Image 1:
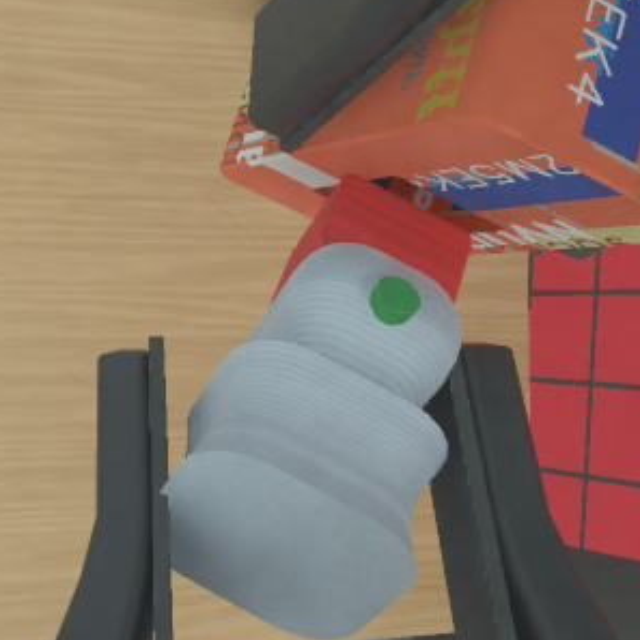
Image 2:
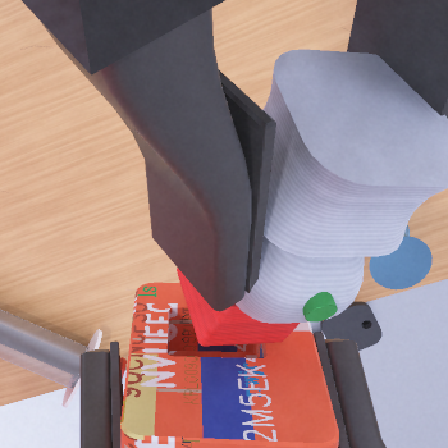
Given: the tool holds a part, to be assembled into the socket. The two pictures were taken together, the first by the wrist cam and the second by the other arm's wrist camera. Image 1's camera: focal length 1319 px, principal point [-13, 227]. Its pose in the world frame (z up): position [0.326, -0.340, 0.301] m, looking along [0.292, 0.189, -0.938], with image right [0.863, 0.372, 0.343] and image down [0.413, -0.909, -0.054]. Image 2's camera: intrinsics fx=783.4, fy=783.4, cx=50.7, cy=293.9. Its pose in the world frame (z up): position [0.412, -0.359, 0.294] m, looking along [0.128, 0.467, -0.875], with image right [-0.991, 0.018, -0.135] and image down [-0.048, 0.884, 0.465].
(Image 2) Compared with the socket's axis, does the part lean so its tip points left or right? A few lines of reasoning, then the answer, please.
Tip at [227, 306]
30 mm back along its center line: [326, 173]
If it were straight, that would be at [237, 110]
The difference has a component of 87.9 px right
At about 8.19 px/mm, that's 87.9 / 8.19 = 10.7 mm
Its rear end leans asin(10.7 / 30) = 21° that way, so its tip points left
Answer: left
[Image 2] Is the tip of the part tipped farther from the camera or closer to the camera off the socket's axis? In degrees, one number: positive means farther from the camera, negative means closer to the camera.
+24
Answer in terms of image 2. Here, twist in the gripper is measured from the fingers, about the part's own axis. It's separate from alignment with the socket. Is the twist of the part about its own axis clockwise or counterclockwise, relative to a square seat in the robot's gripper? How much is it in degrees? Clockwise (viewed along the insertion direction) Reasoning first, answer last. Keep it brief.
Across its tip, its midline runs from [215, 270] to [240, 344]
Square in the fingers, that would run from [202, 272] to [254, 340]
So it's rolled about 22° clockwise
Answer: clockwise, 22°
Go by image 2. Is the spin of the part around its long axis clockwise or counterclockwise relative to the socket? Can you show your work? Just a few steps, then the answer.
Across its tip, its midline runs from [215, 270] to [240, 344]
Matched to the socket, that would run from [230, 272] to [225, 342]
So it's rolled about 21° counterclockwise
Answer: counterclockwise
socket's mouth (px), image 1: [405, 209]
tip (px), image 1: [379, 243]
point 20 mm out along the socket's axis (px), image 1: [352, 392]
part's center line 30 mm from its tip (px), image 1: [301, 462]
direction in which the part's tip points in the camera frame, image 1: [0.42, -0.64, 0.65]
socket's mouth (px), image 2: [215, 331]
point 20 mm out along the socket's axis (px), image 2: [219, 211]
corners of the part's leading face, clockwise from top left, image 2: [176, 270], [253, 269], [280, 342], [199, 346]
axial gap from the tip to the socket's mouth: 4.5 mm
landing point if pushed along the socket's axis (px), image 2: [226, 331]
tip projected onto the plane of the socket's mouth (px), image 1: [391, 202]
